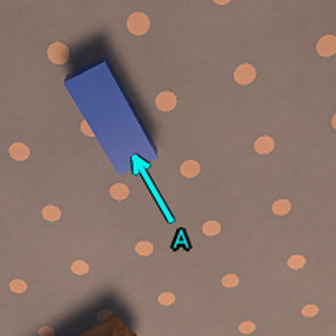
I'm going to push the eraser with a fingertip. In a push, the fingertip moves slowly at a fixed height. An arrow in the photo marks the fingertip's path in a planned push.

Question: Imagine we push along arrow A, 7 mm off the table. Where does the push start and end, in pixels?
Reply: From (171, 220) to (135, 157)

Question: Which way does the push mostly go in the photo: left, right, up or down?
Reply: up

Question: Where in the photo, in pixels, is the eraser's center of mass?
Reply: (112, 117)

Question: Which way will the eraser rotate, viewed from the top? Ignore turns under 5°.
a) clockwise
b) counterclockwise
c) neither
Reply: c
